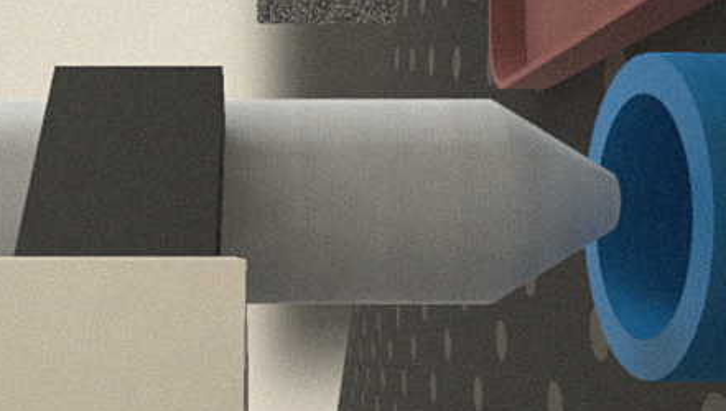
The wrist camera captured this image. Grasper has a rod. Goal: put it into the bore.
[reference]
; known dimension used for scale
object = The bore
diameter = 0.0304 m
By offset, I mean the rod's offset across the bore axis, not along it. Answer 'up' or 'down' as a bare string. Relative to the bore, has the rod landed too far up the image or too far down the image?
up

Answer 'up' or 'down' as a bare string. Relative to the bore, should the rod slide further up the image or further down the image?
down

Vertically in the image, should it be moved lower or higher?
Lower

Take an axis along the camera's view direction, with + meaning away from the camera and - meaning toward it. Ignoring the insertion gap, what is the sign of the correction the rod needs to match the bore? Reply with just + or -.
-

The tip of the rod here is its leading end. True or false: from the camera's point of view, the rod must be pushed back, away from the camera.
False
